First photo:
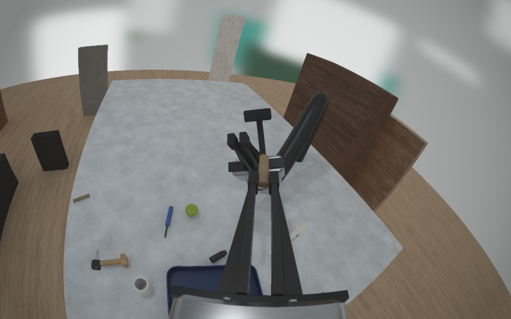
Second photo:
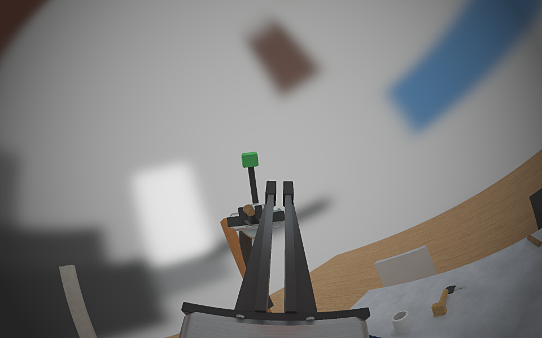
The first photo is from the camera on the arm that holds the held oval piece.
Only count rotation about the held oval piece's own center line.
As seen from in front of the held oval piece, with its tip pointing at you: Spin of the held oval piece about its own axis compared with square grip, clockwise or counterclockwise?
Counterclockwise
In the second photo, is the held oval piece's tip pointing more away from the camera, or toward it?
Toward
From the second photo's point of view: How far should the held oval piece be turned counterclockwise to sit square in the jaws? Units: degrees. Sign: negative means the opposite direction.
-15.7
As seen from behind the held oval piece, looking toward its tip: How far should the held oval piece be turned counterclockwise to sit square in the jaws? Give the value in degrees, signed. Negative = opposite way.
+15.7
